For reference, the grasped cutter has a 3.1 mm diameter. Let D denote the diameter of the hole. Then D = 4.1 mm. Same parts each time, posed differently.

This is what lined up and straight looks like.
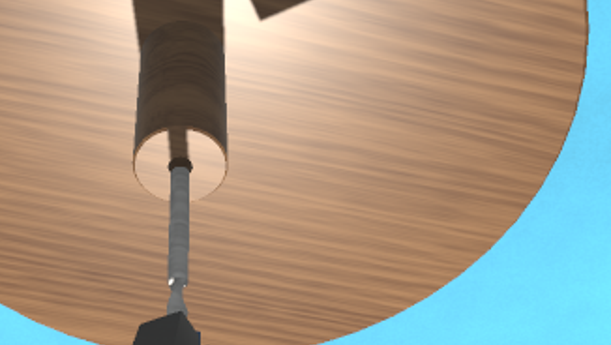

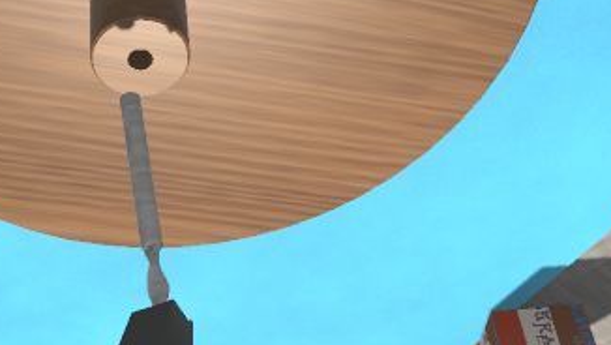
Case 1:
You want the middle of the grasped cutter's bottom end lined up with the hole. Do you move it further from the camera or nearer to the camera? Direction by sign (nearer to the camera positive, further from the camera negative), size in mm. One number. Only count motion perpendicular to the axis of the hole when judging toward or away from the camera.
-2.2

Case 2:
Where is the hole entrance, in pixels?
(140, 59)

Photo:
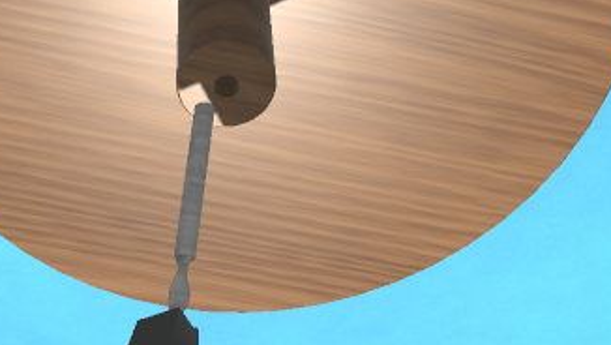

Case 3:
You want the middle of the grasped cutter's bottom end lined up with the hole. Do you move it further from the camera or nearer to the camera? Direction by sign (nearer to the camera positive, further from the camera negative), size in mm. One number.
-1.7

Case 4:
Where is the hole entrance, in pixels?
(226, 86)

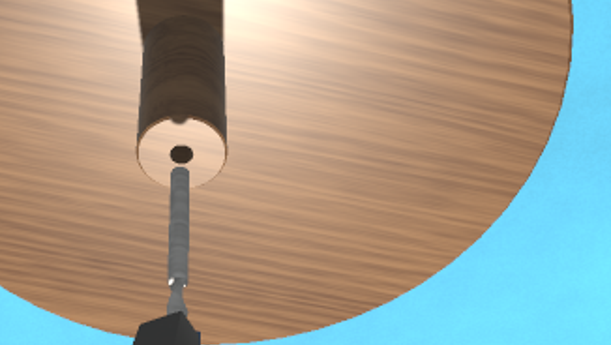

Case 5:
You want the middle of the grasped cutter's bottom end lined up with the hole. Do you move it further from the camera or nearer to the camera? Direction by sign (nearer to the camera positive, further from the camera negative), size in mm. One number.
-3.3

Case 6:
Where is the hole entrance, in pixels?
(181, 154)

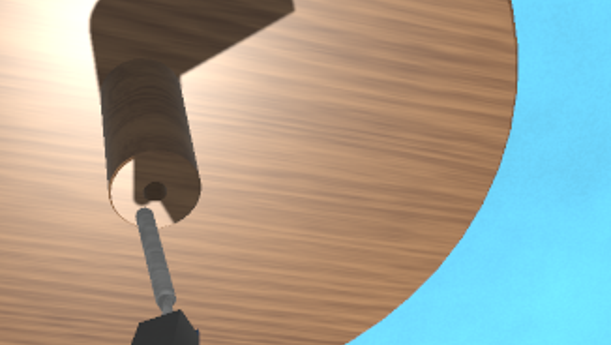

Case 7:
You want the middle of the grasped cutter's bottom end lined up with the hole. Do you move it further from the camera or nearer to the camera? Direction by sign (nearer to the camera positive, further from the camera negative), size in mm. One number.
2.4

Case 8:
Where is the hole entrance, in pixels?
(155, 192)

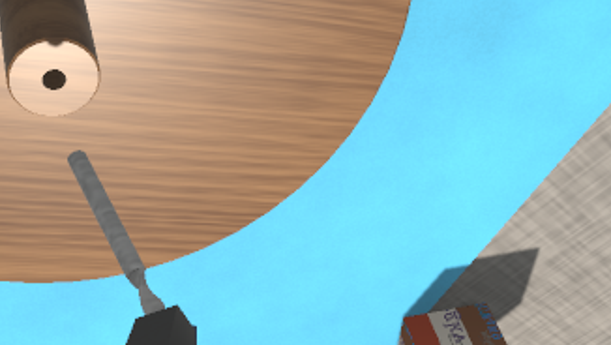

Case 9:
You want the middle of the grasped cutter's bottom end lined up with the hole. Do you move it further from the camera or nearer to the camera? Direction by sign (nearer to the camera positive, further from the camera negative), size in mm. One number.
1.0

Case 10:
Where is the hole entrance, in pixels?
(54, 79)

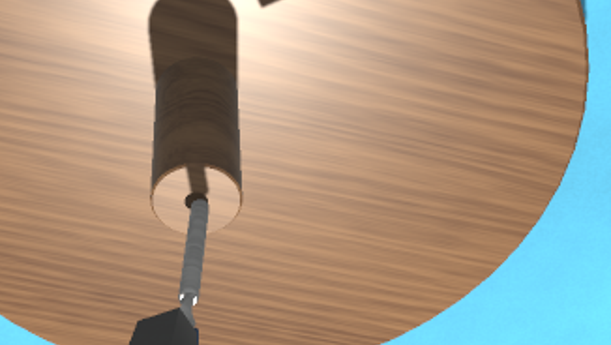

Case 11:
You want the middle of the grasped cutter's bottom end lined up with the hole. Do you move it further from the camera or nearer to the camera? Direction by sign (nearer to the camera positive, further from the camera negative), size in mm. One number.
-1.1

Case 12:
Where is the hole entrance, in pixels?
(196, 201)

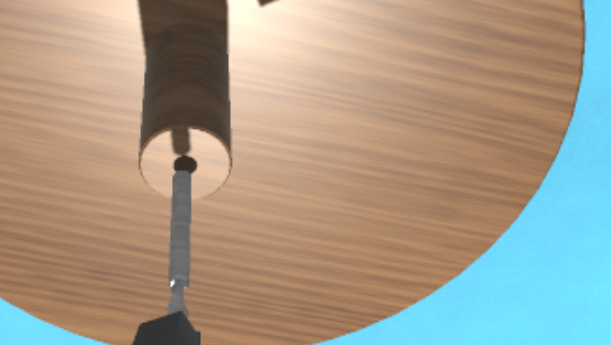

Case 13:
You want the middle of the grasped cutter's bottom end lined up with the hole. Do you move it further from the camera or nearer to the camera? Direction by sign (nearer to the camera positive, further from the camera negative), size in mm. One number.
-1.3

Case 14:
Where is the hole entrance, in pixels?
(185, 165)
